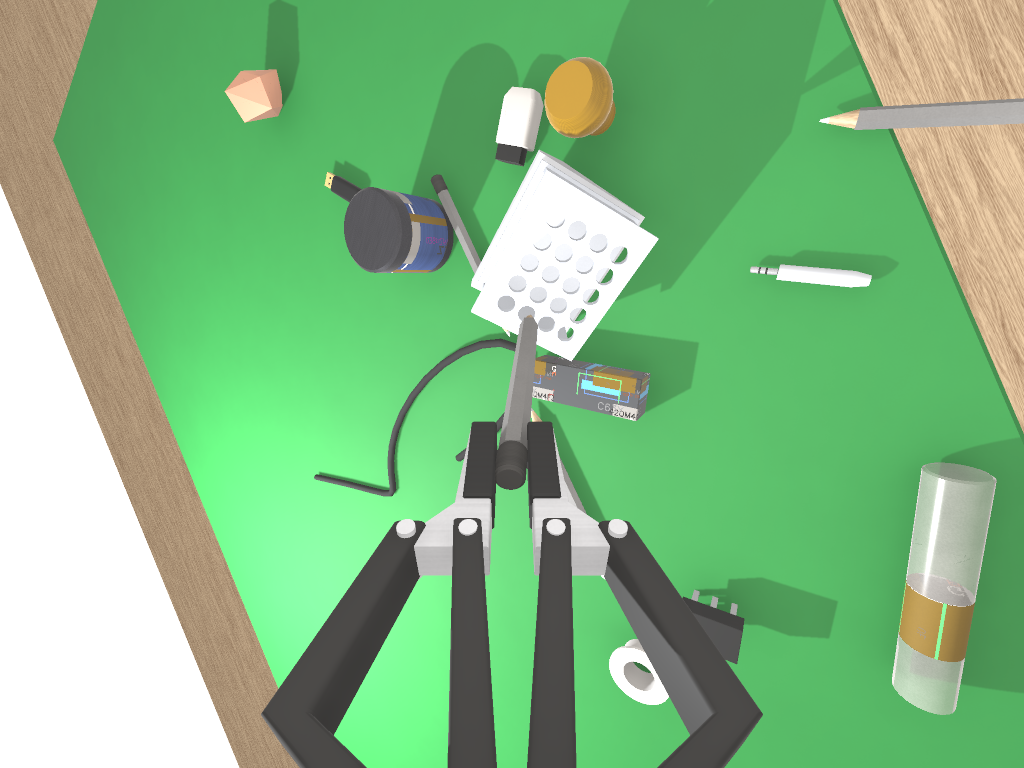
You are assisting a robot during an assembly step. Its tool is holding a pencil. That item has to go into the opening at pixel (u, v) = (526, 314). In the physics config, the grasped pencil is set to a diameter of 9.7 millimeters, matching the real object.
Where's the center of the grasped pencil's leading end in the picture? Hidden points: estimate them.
(530, 314)
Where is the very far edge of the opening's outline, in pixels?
(527, 322)
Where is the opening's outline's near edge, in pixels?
(526, 306)
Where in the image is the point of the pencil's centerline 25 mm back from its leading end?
(528, 332)
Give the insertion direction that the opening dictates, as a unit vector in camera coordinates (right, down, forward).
[0.00, -0.54, 0.84]
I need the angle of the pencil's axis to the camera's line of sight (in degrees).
21 deg
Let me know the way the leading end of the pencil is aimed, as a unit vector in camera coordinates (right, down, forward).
[0.08, -0.49, 0.87]
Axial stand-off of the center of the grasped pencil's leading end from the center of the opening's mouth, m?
0.0156 m
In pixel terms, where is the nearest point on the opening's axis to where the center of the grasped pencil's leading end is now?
(527, 325)
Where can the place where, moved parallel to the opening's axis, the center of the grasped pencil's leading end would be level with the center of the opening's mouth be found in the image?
(529, 303)
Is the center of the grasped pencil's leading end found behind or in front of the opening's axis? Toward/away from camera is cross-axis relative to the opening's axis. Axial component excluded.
in front
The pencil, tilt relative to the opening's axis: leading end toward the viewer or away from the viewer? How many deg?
away, 4 deg
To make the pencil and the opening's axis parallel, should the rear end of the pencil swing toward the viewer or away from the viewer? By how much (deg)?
away, 4 deg
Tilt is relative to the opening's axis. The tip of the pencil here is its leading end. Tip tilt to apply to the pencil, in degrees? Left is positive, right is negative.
+4°
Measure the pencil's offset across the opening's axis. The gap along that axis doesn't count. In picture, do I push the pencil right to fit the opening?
No
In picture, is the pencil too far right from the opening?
Yes
